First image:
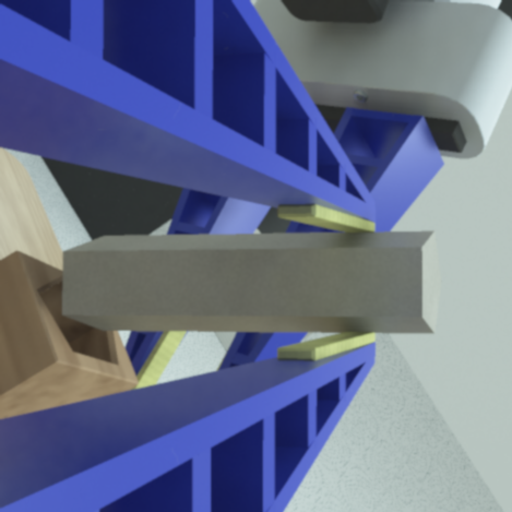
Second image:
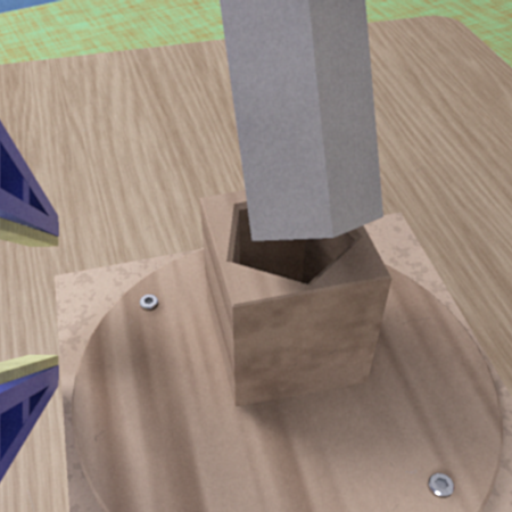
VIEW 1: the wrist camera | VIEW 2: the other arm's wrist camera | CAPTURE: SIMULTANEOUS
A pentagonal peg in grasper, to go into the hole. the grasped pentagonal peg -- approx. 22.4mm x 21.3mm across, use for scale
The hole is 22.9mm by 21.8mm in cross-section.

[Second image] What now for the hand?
Tilt the pentagonal peg's tail end 11° to the right and 32° toward the viewer, pivoting on its leading end. Shift the pentagonal peg 3.9 mm to the left and 4.4 mm away from the viewer. Then guide it straight in.
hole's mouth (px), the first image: (82, 319)
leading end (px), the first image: (93, 283)
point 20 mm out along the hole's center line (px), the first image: (158, 274)
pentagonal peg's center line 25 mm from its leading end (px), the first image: (194, 282)
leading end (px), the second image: (311, 225)
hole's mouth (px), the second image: (288, 233)
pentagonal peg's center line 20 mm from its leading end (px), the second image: (298, 107)
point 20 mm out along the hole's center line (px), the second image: (293, 145)
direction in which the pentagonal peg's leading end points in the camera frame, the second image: [0.17, 0.95, 0.25]
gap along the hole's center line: 6.6 mm
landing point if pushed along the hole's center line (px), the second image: (309, 251)
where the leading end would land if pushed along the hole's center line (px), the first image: (68, 298)
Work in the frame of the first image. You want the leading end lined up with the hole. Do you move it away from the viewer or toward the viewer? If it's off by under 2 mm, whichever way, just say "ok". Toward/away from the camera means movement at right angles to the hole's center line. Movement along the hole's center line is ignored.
ok
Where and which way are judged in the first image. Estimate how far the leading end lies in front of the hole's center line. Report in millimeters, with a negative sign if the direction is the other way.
-1.2
